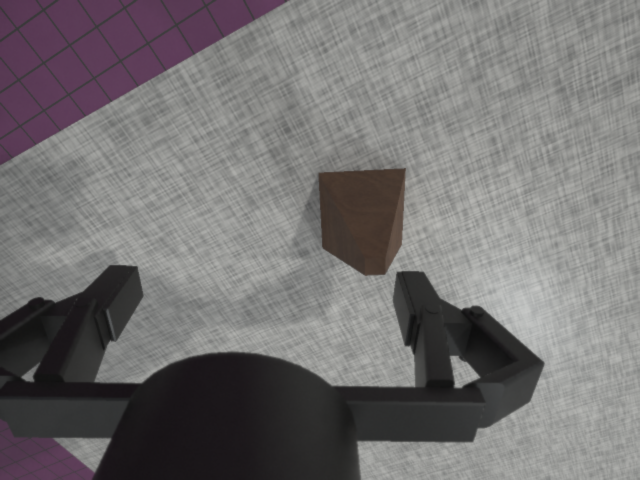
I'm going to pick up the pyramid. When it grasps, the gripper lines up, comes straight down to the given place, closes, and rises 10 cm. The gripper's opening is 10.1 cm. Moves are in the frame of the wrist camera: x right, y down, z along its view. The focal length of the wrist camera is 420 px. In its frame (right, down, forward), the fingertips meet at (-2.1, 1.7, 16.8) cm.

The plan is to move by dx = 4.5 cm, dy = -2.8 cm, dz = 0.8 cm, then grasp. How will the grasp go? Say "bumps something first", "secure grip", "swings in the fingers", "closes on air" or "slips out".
secure grip

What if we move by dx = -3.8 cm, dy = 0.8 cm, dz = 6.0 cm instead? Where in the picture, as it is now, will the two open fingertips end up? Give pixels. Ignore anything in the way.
(119, 284) and (306, 288)

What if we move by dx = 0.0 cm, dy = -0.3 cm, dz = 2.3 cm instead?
(162, 270) and (385, 275)
